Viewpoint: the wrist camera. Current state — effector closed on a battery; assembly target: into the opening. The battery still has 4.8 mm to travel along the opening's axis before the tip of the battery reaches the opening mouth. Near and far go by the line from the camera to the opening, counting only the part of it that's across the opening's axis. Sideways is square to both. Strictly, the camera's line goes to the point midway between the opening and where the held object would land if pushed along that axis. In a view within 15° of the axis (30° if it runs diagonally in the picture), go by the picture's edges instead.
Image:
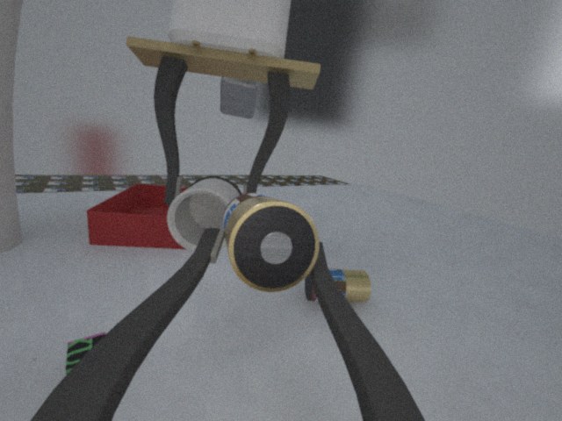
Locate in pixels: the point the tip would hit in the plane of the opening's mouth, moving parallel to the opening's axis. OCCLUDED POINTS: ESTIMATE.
(252, 218)
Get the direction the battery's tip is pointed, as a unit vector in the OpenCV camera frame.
[-0.24, -0.09, 0.97]
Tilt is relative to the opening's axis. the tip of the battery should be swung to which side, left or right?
right
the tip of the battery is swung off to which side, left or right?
left
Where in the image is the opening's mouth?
(202, 222)
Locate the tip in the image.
(251, 221)
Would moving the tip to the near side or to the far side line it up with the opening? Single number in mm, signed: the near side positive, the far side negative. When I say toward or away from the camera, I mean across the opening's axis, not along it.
-16
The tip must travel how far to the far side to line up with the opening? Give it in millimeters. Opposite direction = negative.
+16
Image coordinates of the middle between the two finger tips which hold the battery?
(264, 236)
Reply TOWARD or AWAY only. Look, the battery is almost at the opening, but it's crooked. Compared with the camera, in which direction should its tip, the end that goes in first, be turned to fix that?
TOWARD
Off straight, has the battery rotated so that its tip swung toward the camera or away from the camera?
Away from the camera
